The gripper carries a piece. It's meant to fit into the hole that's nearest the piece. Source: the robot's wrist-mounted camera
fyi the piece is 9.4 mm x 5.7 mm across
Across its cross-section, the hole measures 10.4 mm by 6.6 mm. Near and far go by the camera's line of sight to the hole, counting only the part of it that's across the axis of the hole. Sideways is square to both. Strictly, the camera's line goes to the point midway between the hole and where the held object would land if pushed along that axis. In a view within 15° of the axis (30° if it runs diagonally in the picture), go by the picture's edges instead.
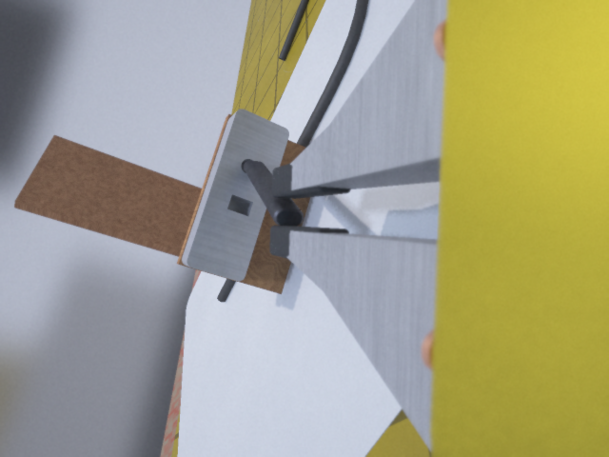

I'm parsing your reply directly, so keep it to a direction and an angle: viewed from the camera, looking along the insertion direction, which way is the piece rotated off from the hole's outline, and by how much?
counterclockwise 17°
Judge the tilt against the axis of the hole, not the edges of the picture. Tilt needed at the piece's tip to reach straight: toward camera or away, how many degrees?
Toward, 16°
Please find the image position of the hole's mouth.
(252, 168)
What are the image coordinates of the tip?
(254, 166)
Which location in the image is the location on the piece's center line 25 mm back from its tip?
(264, 182)
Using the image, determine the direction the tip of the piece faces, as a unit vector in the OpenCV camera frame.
[-0.27, -0.36, 0.89]
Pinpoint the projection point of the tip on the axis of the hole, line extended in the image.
(254, 167)
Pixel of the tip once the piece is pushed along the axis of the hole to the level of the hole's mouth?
(252, 167)
